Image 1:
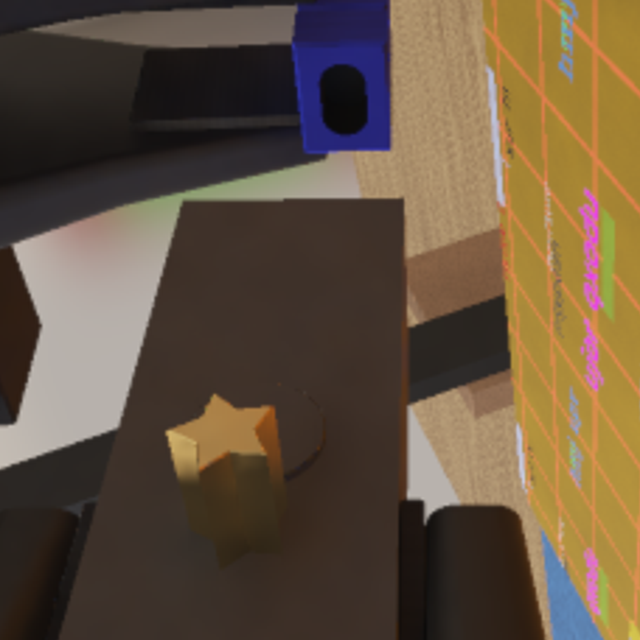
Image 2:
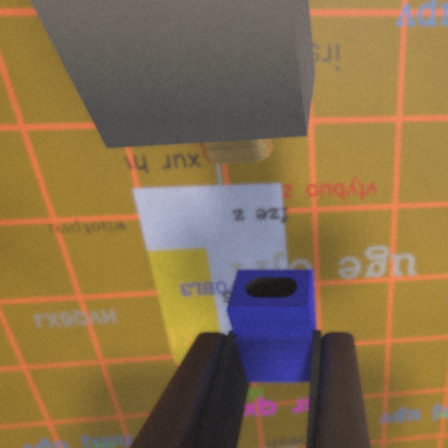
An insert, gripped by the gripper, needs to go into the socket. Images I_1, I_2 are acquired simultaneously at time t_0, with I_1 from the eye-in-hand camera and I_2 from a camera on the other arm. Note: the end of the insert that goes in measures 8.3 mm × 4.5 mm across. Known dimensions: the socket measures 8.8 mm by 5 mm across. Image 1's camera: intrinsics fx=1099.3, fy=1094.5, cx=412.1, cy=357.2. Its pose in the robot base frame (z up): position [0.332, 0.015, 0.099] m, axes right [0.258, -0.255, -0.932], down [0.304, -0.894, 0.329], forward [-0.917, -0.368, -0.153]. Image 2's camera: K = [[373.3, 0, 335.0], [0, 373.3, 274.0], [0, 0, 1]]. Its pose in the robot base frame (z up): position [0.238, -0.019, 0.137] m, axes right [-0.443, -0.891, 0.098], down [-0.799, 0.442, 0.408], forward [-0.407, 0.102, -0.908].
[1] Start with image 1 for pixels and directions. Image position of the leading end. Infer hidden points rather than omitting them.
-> (308, 249)
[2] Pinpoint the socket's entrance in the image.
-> (343, 100)
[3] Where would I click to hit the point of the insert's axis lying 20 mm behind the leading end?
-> (288, 406)
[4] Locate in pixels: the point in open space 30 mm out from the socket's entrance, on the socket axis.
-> (334, 291)
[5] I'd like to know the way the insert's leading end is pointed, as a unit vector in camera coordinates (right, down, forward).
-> [0.01, -0.67, 0.74]
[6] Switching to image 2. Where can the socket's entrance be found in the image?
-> (271, 287)
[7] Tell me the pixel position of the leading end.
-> (239, 154)
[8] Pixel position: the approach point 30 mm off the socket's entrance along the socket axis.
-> (240, 103)
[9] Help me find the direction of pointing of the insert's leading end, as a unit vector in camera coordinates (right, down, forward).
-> [0.06, 0.71, 0.70]
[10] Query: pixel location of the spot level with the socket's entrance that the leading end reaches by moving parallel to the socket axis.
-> (266, 297)
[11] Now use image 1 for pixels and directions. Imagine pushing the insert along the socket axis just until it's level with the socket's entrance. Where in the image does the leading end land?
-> (320, 96)
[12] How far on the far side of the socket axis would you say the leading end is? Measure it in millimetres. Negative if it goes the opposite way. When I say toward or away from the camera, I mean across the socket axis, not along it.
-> -0.3
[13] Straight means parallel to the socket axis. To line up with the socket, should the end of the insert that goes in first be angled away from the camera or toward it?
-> toward
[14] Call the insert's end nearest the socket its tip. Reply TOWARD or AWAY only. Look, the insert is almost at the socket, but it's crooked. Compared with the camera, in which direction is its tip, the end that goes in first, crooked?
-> AWAY
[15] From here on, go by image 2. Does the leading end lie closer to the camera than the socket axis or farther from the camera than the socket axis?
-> closer
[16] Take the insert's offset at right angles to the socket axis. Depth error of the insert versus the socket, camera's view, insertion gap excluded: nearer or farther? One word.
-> nearer
